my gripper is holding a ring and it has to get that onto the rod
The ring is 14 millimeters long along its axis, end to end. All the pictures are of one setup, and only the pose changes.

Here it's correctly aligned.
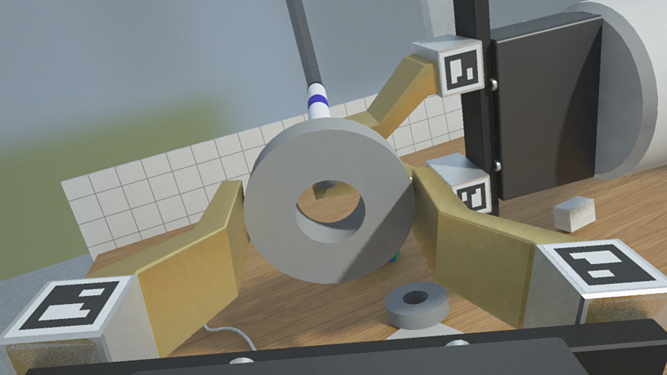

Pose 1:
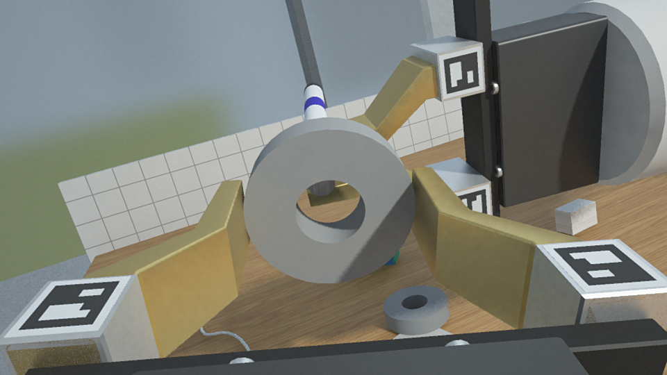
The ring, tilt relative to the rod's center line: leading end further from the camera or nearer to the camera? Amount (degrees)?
0°
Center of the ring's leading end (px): [328, 194]

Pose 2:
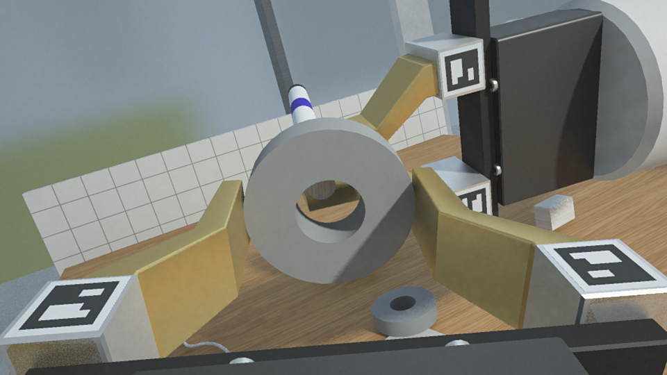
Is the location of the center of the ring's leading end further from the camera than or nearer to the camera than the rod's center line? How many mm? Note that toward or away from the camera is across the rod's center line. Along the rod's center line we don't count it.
1.8 mm further
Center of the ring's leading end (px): [328, 194]
